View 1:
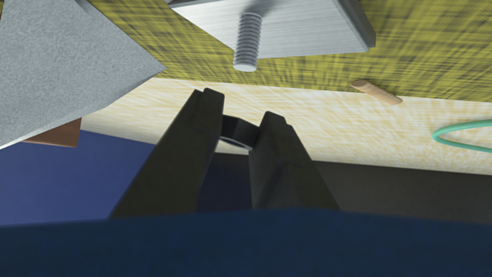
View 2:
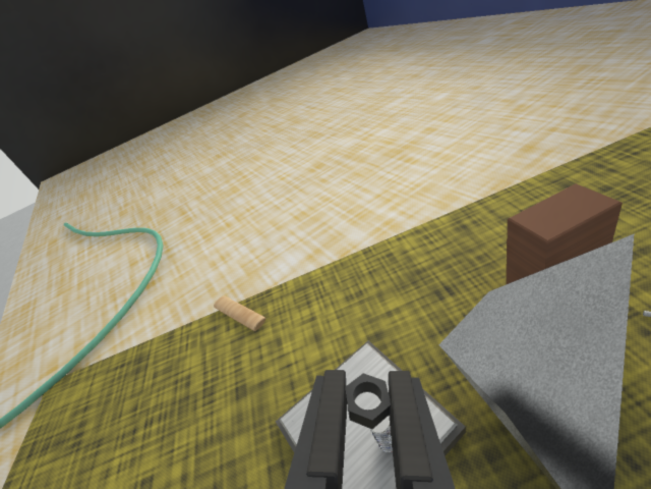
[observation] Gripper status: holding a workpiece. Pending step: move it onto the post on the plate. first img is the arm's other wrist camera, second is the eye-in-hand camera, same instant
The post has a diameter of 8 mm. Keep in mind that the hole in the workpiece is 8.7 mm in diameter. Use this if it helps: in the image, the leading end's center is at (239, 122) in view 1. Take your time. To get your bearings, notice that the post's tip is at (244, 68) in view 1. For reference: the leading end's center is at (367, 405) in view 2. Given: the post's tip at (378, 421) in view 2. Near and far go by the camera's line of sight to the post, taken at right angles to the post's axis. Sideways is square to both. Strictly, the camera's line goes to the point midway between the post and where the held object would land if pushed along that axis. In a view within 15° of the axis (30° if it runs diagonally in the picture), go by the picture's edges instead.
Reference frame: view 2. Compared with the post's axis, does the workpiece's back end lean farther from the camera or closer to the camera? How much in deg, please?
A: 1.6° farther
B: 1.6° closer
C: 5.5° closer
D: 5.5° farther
C
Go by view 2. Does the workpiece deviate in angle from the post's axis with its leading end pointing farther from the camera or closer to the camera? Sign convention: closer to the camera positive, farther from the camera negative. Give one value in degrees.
-5.5
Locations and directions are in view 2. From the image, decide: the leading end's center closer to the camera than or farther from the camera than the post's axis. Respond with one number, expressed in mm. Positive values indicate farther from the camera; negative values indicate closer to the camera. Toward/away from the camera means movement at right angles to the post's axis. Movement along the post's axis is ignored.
-2.5
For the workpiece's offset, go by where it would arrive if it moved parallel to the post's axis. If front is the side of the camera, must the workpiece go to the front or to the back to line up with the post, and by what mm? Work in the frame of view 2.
To the back, 2.5 mm.
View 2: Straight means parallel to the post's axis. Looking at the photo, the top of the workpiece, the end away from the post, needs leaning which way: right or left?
left
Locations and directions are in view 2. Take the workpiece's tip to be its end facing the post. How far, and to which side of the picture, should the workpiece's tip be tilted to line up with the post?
11.1° to the right
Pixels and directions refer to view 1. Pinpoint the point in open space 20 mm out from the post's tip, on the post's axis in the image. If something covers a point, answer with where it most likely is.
(237, 129)
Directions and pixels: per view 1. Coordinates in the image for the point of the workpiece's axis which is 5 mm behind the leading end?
(234, 137)
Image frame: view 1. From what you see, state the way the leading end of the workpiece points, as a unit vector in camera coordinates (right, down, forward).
[0.32, -0.94, 0.15]
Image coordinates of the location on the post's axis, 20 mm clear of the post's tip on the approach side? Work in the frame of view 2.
(365, 394)
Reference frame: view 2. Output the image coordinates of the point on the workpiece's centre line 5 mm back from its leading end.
(367, 398)
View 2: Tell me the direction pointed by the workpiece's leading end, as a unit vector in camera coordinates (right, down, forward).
[0.07, 0.76, 0.64]
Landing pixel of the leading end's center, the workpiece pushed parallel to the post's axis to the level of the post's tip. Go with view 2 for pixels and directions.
(379, 429)
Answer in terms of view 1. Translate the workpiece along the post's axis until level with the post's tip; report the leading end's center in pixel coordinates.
(246, 66)
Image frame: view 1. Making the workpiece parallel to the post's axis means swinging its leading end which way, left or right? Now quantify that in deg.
Left, 12.2°
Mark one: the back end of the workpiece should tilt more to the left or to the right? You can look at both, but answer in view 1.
right
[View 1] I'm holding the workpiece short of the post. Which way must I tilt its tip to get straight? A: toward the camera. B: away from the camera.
A
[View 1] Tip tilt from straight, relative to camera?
2.3° away from the camera.
